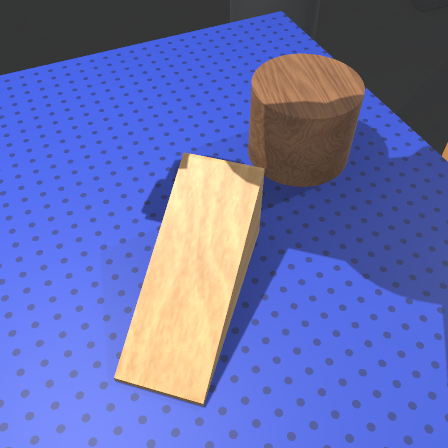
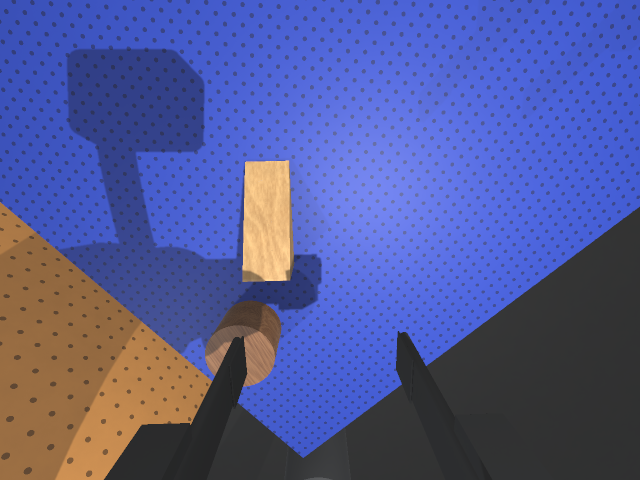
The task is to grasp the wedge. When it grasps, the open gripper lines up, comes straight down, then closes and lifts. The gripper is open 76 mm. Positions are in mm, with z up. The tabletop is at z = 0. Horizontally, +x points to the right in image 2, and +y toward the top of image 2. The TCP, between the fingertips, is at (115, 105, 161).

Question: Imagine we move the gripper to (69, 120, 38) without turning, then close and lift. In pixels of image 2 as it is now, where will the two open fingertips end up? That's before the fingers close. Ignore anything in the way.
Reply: (226, 256) and (310, 254)

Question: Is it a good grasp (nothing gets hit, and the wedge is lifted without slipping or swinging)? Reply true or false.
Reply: true

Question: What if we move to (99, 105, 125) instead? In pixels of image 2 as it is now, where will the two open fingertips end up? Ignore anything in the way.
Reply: (234, 318) and (356, 315)

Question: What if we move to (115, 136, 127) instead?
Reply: (256, 273) and (384, 270)

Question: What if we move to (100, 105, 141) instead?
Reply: (227, 332) and (360, 328)

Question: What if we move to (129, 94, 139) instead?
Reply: (279, 346) and (408, 343)
